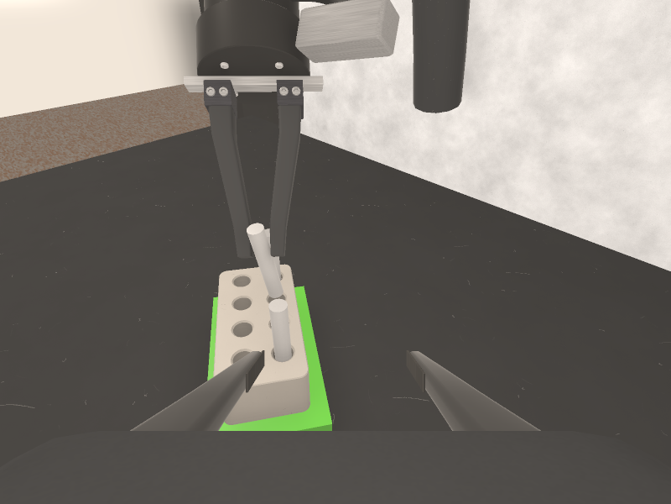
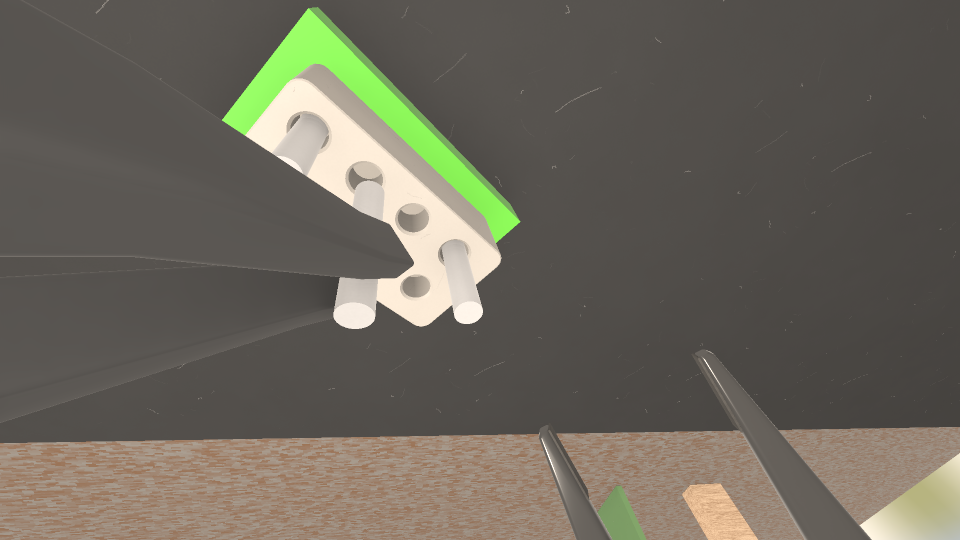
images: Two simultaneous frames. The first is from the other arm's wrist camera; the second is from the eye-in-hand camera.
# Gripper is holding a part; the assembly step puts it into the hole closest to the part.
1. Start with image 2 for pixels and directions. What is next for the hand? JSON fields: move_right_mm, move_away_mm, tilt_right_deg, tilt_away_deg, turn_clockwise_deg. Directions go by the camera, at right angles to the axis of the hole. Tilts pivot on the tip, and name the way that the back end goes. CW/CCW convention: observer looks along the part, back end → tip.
{"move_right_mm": -2.2, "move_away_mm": -1.5, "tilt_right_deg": 0, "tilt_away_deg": -10, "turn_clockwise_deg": 0}
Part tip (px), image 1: [276, 292]
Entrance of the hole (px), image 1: [276, 298]
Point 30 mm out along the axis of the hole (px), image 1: [273, 267]
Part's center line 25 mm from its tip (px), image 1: [268, 268]
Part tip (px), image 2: [370, 193]
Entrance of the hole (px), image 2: [365, 180]
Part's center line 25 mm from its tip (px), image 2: [364, 233]
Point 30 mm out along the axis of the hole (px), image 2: [360, 213]
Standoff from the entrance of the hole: 0.0086 m
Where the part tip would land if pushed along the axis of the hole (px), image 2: [371, 184]
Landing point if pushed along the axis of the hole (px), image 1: [276, 300]
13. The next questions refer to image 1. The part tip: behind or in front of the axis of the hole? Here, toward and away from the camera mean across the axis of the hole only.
In front
